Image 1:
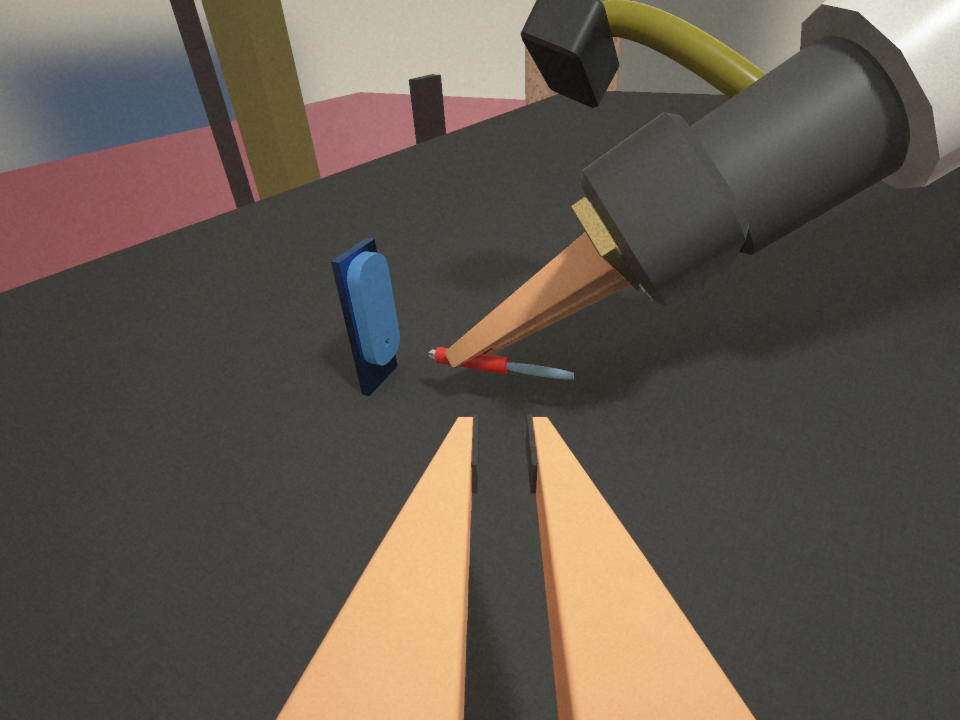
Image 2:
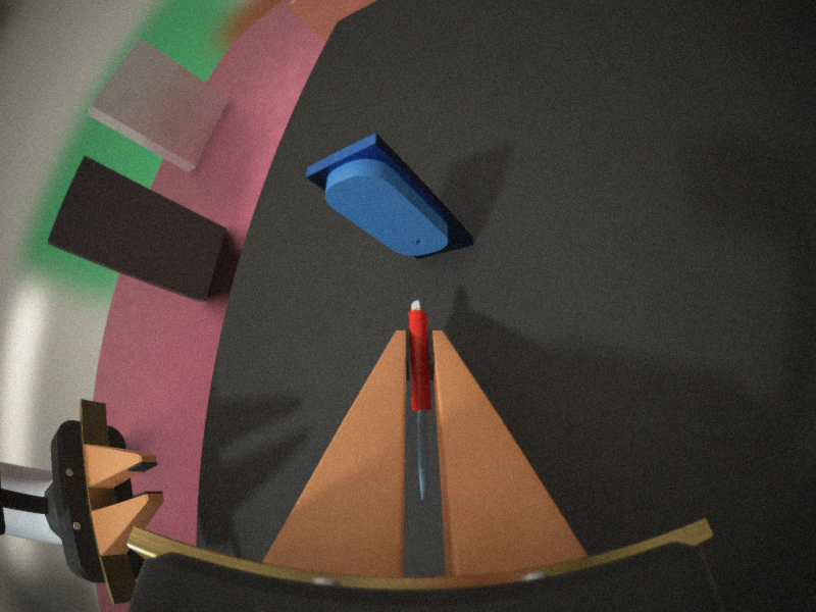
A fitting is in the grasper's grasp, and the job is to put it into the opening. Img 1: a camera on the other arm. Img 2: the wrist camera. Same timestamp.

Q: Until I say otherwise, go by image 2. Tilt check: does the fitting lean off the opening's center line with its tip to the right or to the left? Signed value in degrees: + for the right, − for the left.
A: -1.9
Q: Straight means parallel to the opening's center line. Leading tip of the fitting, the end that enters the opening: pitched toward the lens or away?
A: Away
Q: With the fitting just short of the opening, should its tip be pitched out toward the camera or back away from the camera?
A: Out toward the camera
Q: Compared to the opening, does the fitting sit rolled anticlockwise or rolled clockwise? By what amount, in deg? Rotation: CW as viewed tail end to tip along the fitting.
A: Hard to tell from this view: probably between 35.0° clockwise and 2.0° anticlockwise. A closer look or another angle would help.
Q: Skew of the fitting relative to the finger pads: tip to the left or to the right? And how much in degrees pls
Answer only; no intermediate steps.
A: left, 1.9°
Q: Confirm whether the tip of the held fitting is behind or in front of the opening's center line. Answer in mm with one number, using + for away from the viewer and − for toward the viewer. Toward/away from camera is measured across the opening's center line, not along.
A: 1.4
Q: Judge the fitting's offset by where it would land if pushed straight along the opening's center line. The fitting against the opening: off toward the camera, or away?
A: away
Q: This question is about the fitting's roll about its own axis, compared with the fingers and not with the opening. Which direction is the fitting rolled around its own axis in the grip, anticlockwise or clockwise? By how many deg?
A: Unclear from this view: somewhere between 6.0° anticlockwise and 42.0° anticlockwise. I'd look again from closer, or from another side.
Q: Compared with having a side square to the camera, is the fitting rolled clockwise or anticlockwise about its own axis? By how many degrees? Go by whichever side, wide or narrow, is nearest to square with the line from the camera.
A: Unclear from this view: probably between 5.0° clockwise and 49.0° anticlockwise. A closer look or another angle would help.
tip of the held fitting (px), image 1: (429, 353)
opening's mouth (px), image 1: (387, 342)
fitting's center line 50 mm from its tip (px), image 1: (521, 368)
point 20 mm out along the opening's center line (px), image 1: (420, 349)
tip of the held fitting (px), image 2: (417, 301)
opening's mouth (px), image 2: (418, 242)
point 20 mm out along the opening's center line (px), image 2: (419, 287)
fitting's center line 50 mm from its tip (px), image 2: (422, 430)
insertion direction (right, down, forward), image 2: [0.00, -0.94, 0.35]
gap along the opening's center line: 25.6 mm
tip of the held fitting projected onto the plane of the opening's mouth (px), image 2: (416, 244)
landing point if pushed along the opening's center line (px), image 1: (386, 345)
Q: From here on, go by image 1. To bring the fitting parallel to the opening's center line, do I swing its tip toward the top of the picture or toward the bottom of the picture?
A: up
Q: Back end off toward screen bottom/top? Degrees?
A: Toward screen top, 2.1°
